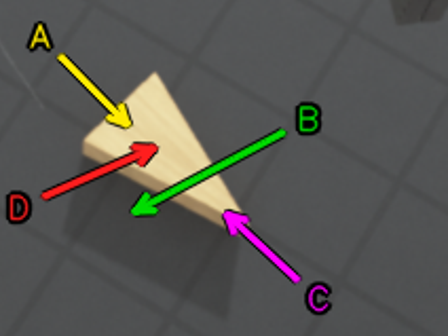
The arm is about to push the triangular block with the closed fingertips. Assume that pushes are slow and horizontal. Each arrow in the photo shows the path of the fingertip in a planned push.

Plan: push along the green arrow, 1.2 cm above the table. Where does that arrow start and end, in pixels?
From (282, 133) to (135, 211)

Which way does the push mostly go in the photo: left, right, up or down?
left

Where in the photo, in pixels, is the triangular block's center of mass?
(159, 151)

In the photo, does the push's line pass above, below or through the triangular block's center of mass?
Below it

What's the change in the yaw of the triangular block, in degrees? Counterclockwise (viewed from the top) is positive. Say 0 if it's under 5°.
-64
